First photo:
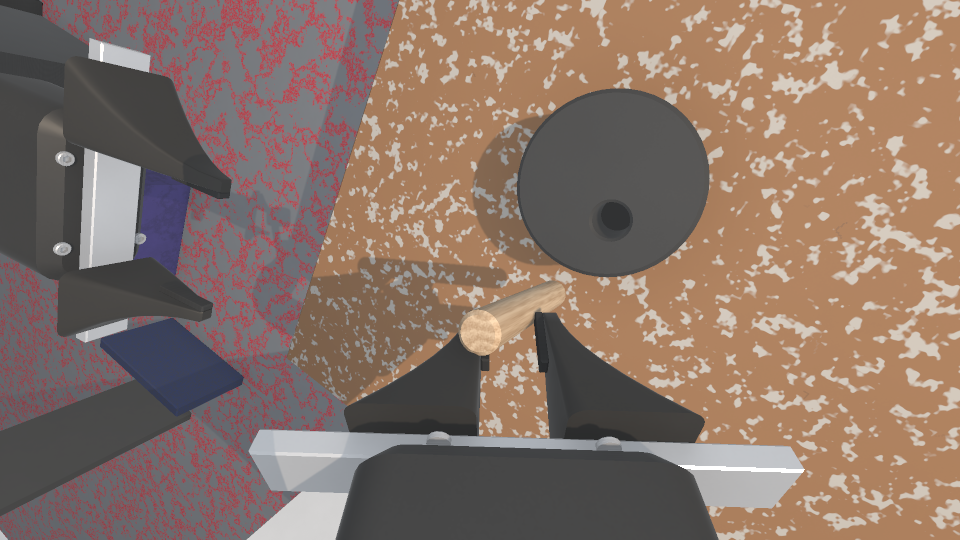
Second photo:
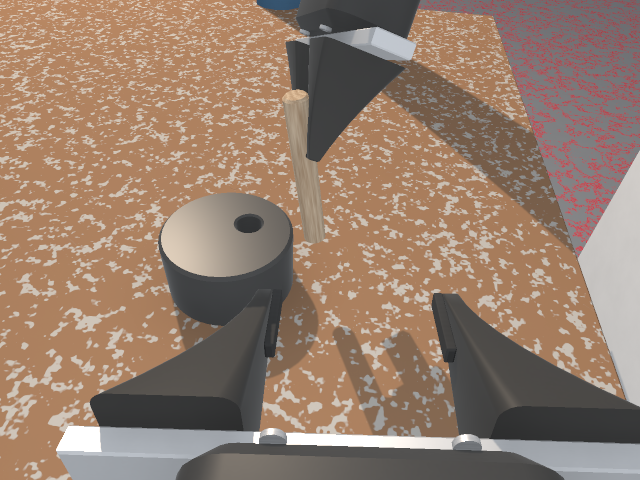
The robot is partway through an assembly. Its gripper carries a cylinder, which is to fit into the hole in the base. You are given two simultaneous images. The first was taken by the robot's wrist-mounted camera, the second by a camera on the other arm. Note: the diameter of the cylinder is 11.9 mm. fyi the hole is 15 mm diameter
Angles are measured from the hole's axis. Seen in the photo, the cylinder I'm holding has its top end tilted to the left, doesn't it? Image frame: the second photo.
Yes

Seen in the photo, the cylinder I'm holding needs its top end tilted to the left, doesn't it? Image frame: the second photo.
No

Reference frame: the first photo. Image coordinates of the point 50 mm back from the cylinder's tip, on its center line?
[519, 311]

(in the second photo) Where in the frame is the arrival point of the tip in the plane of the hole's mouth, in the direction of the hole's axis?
[314, 238]

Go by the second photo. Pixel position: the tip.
[315, 237]

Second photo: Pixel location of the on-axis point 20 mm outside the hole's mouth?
[246, 195]

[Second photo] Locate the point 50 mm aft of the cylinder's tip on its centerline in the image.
[304, 164]

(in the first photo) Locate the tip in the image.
[552, 293]

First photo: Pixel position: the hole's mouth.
[610, 220]

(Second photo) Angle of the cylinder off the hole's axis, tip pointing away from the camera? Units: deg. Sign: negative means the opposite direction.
1

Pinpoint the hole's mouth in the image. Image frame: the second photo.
[248, 223]

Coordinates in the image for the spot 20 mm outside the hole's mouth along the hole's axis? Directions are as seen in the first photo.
[604, 225]

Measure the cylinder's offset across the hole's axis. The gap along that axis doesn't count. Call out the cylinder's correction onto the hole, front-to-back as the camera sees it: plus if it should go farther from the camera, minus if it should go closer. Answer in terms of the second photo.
+14 mm

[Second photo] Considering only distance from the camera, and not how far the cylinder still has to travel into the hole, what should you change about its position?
Move it farther from the camera

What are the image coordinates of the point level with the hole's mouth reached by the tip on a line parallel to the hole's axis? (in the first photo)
[553, 293]

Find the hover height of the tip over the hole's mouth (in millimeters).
1 mm
